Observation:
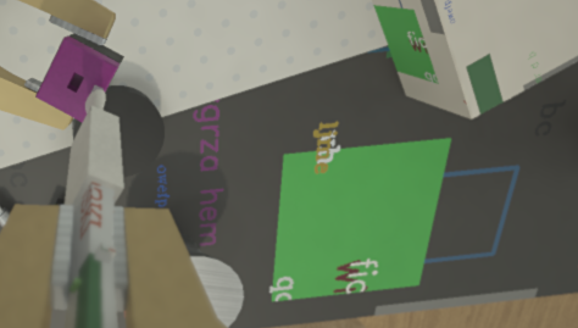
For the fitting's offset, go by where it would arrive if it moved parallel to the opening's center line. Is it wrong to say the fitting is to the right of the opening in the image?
No
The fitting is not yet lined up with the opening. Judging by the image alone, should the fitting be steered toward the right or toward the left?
Toward the left
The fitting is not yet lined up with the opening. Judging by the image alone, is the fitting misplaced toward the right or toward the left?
Toward the right
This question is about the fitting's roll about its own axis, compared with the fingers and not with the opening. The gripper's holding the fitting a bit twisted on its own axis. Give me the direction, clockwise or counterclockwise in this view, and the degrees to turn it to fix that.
Counterclockwise, 23°
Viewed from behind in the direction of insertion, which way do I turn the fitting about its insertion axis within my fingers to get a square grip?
Anticlockwise
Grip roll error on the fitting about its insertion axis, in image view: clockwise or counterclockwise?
clockwise
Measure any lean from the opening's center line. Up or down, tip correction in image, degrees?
Down 13°
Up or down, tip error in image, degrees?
Up 13°
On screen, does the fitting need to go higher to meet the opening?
Yes
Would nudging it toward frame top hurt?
No
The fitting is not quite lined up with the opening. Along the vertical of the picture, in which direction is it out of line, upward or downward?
Downward
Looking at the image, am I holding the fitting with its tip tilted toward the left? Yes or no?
Yes
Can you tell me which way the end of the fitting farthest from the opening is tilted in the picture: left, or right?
Right
